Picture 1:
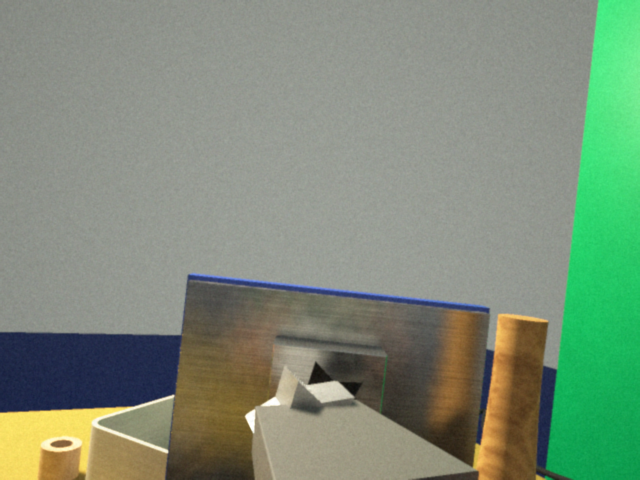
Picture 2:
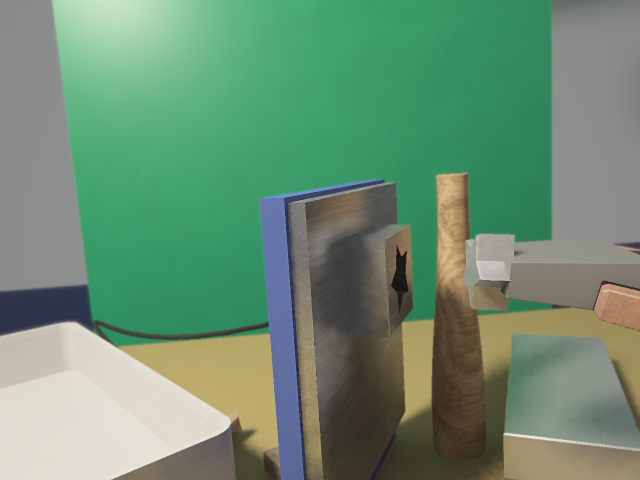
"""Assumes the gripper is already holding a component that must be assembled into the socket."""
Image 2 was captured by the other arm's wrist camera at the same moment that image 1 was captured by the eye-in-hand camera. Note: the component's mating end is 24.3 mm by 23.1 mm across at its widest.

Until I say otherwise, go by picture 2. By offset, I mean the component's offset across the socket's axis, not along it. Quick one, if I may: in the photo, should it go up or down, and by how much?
Down, 3.2 mm
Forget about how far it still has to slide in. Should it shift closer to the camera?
No
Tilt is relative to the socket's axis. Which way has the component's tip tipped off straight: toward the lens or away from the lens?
Toward the lens, by 21°.
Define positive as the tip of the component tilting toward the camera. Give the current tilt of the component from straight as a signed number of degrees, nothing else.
21
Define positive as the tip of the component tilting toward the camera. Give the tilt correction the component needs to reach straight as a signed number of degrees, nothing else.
-21
